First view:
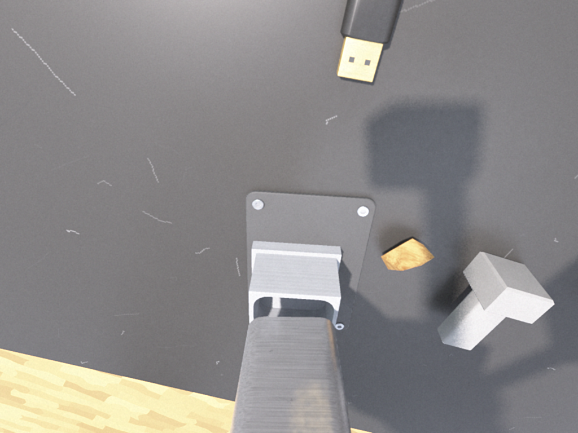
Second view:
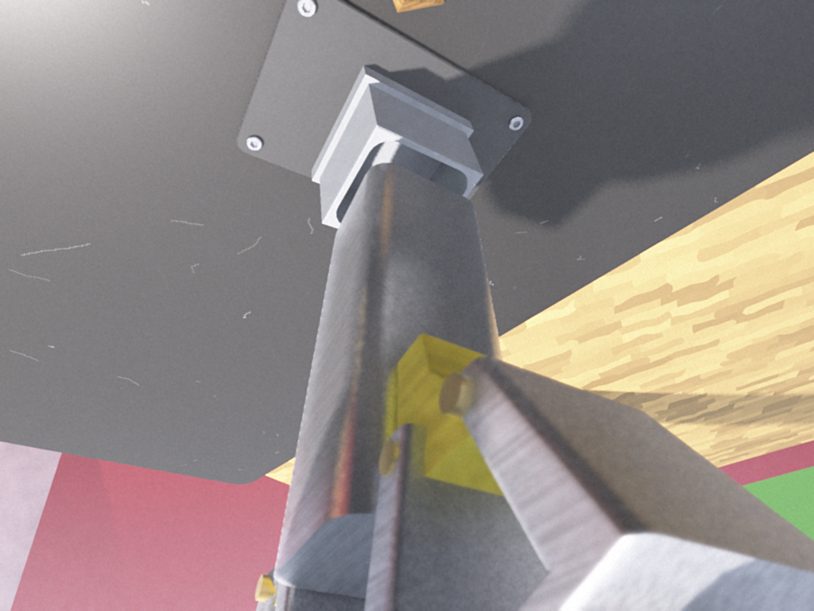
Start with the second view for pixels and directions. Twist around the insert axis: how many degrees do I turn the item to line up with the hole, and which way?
3°, clockwise

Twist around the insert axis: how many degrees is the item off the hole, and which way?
3°, counterclockwise

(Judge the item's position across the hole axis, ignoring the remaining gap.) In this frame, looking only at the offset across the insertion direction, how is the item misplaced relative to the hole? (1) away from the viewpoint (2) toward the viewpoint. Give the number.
2

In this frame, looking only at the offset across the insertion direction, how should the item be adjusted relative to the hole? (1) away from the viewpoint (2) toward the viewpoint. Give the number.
1

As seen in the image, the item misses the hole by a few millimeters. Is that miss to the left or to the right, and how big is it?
To the left, 1.2 mm

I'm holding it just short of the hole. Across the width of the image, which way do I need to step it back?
To the right.

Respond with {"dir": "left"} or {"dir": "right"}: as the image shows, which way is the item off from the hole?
{"dir": "left"}

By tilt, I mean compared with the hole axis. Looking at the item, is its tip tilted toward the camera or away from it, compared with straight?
away

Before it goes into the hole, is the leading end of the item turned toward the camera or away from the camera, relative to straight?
away

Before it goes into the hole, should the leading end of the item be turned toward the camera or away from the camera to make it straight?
toward

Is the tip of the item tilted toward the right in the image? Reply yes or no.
yes

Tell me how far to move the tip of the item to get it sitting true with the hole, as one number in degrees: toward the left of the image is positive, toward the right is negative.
7°

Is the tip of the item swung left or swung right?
It's swung right.
